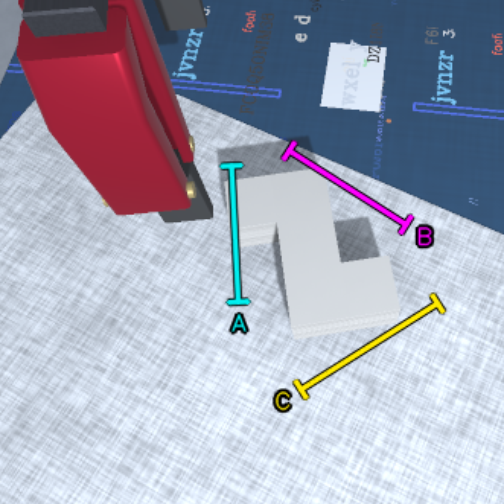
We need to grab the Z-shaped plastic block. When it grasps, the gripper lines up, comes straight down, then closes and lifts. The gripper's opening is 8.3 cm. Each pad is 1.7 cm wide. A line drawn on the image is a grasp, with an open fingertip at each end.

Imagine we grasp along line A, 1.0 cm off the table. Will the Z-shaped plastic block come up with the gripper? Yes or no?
Yes
